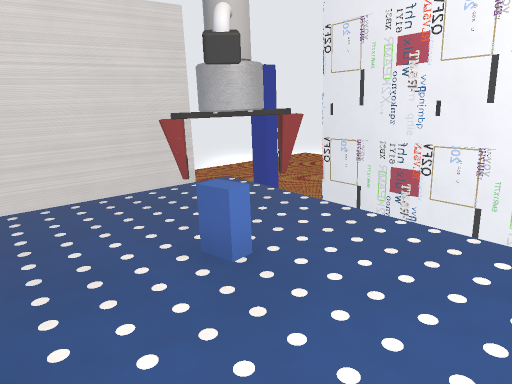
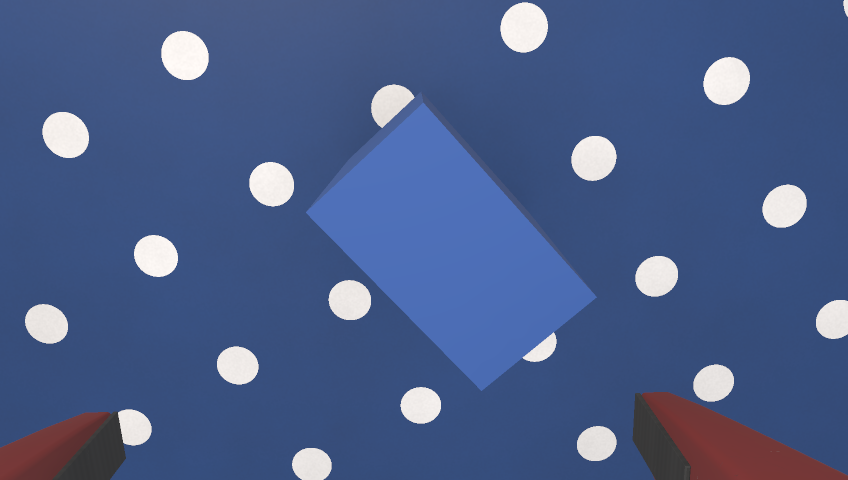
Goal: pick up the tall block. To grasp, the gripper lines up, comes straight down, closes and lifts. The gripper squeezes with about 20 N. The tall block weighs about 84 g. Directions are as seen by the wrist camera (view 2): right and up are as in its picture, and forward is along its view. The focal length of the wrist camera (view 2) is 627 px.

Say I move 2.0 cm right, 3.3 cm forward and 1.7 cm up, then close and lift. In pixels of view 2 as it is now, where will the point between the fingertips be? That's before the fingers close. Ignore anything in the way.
(468, 313)

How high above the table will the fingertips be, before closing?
3.7 cm

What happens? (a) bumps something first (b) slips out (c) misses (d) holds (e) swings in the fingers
b
